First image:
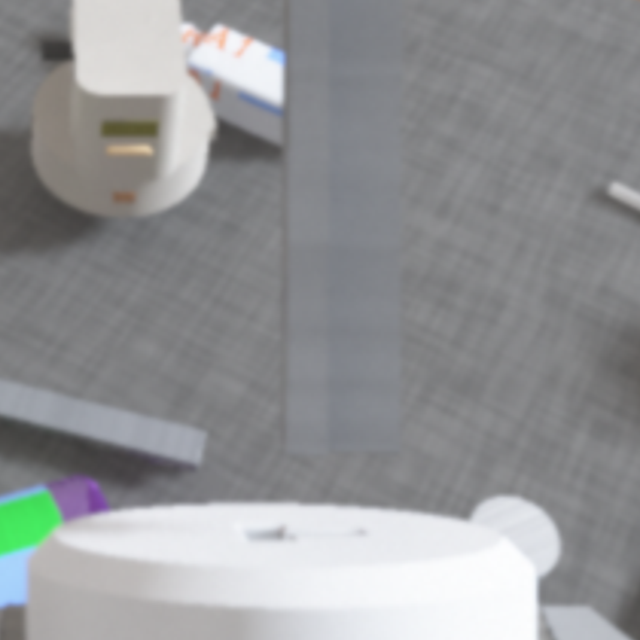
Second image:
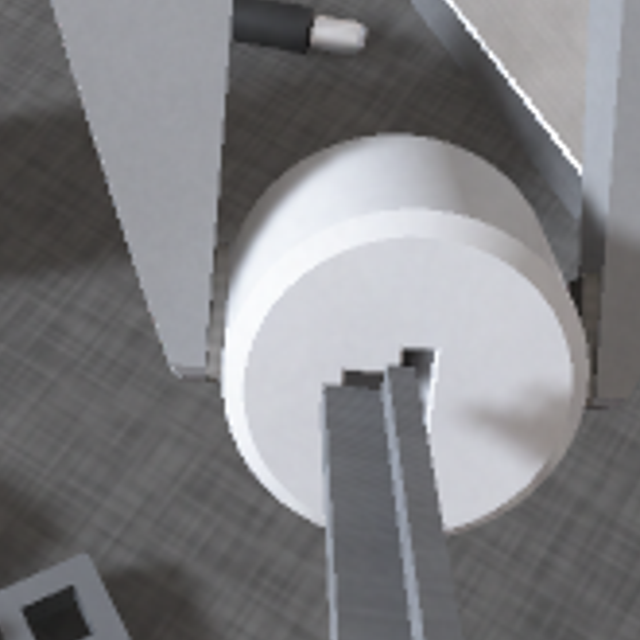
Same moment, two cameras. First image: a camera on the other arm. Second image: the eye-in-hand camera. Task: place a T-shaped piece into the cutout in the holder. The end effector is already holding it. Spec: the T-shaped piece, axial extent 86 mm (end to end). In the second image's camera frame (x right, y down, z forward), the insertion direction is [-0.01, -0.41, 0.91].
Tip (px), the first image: (340, 451)
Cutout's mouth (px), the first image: (302, 531)
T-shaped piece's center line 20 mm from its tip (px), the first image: (341, 195)
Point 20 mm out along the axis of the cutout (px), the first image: (299, 277)
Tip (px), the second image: (365, 401)
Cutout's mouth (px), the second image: (387, 388)
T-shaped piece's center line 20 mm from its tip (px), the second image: (374, 495)
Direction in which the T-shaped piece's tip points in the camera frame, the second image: [0.00, -0.40, 0.92]
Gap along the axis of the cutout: 6.4 mm
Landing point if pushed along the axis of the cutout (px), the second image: (361, 374)
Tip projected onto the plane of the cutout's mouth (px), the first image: (341, 534)
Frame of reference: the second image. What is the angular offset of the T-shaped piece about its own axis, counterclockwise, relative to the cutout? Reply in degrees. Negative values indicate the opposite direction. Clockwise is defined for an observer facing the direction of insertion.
-3
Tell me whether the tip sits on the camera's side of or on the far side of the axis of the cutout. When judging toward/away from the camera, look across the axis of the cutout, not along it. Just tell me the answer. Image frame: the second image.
Camera's side
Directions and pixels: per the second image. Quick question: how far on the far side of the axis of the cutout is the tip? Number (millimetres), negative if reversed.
-2.1
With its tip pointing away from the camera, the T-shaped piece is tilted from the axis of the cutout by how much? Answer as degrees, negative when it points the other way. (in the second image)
1
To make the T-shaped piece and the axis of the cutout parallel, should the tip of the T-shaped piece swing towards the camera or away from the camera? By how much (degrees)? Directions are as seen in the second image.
1 deg towards
